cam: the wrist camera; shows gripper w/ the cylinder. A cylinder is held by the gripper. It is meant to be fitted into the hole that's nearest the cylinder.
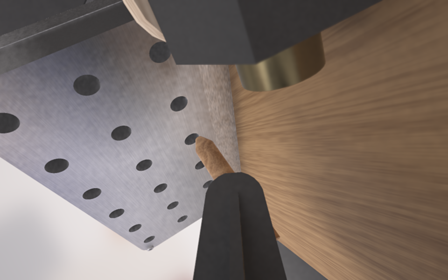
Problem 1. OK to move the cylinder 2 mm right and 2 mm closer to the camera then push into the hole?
Not yet. Swing the cylinder's back end 4° closer to the camera, pivoting on its tip. Then make that move, and guide it straight in.
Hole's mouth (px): (179, 103)
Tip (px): (198, 138)
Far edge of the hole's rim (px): (182, 109)
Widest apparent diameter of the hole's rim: 19 px
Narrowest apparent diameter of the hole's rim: 13 px
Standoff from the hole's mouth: 22 mm
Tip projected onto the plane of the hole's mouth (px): (177, 108)
